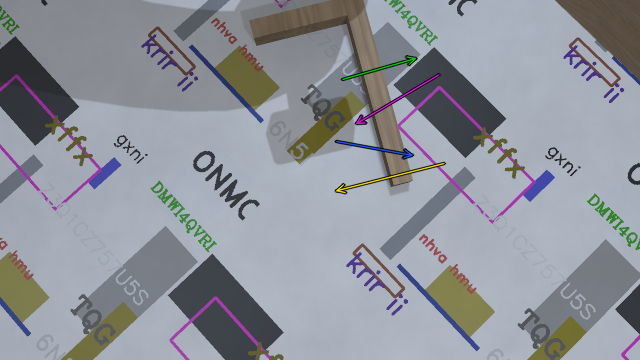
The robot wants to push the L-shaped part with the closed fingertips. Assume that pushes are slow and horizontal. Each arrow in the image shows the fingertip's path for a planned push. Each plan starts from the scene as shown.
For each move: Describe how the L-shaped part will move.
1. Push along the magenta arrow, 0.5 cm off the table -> It slides, and turns clockwise by about 25° (seen from above).
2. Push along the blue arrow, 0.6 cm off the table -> It slides, and turns counterclockwise by about 15° (seen from above).
